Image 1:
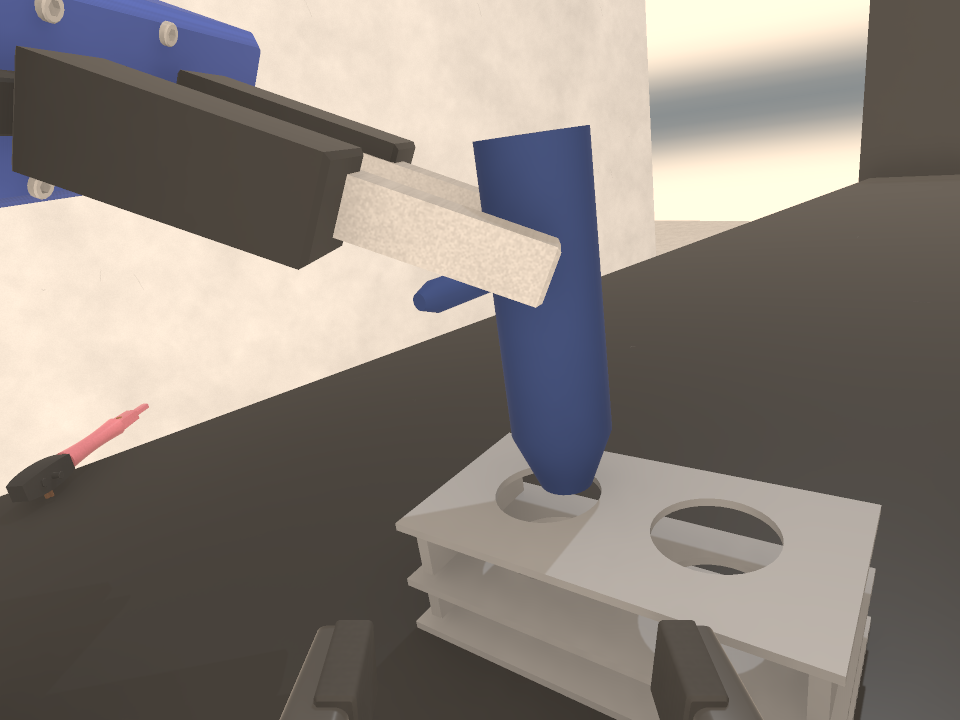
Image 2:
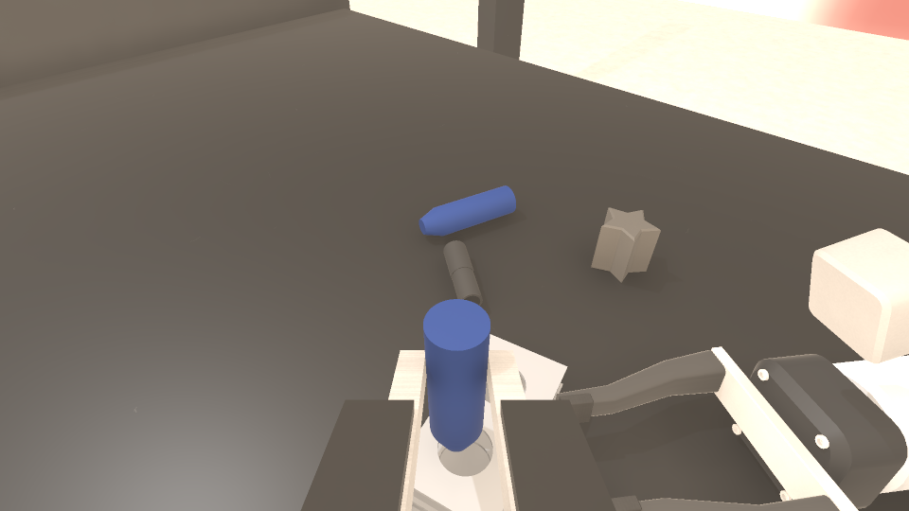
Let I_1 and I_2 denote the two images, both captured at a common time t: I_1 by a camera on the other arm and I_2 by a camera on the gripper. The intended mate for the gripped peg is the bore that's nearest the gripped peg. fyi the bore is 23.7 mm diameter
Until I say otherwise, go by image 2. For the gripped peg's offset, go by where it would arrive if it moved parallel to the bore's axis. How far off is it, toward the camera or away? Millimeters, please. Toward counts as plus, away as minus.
-4.1 mm
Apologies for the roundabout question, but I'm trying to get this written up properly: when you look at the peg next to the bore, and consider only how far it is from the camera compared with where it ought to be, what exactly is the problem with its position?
It's too far from the camera
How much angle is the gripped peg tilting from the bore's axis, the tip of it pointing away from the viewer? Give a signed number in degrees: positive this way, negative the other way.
0.0
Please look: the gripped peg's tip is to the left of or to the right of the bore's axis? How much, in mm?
Left, 3.9 mm
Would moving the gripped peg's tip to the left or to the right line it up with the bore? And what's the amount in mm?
Right, 3.9 mm
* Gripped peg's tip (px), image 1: (566, 480)
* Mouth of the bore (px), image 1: (547, 491)
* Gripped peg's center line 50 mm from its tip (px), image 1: (544, 265)
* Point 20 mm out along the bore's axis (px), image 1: (538, 410)
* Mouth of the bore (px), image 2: (465, 448)
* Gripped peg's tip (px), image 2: (456, 438)
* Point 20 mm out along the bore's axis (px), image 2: (465, 423)
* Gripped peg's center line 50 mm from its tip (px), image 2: (456, 369)
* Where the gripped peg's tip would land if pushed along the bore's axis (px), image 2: (456, 438)
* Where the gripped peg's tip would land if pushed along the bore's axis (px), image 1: (566, 481)
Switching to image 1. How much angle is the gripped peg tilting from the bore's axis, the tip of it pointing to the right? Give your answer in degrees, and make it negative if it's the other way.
0.0
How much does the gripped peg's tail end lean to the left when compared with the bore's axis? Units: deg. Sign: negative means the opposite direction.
0.0
